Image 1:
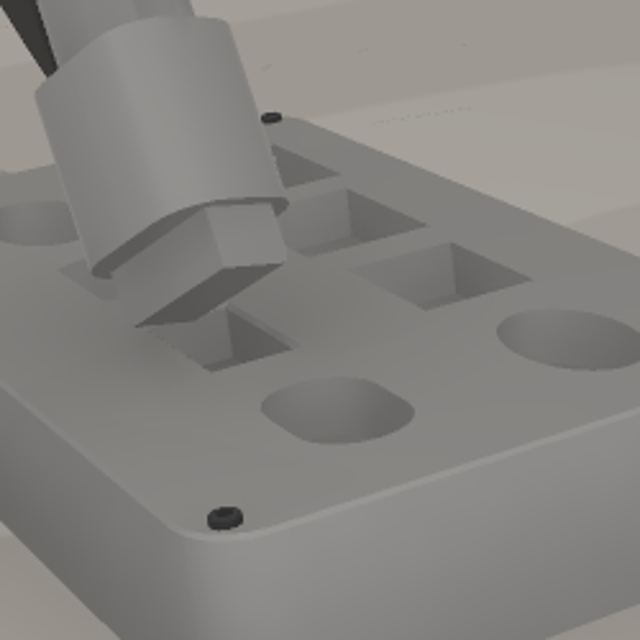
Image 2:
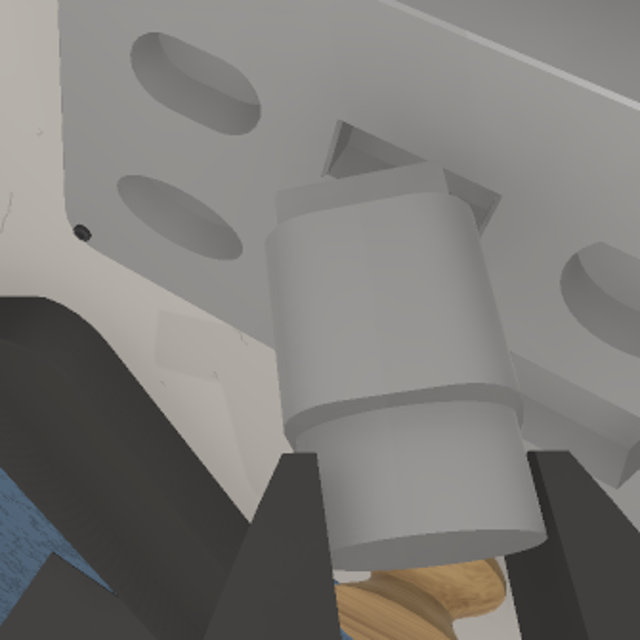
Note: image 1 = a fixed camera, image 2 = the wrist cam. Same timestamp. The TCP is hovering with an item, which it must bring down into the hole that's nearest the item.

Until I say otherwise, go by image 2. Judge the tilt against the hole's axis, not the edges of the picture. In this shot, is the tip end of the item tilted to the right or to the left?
It's tilted to the left.
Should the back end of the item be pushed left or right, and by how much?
Left, 34°
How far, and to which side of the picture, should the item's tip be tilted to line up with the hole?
34° to the right
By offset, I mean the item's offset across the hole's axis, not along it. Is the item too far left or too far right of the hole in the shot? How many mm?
Left, 5.0 mm
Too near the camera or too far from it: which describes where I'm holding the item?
Too near the camera.
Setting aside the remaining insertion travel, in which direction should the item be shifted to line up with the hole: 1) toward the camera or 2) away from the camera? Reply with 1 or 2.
2
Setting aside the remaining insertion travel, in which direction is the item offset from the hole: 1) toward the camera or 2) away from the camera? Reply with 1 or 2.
1
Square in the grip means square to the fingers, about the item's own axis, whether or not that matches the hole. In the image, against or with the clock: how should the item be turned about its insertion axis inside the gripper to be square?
with the clock
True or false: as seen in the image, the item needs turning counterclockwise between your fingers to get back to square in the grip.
False
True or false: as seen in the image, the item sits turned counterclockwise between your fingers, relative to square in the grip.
True
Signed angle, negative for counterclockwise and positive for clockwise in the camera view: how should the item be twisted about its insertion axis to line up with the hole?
20°
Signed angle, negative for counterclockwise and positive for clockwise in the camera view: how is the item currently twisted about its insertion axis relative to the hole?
-20°
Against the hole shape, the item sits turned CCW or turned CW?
CCW
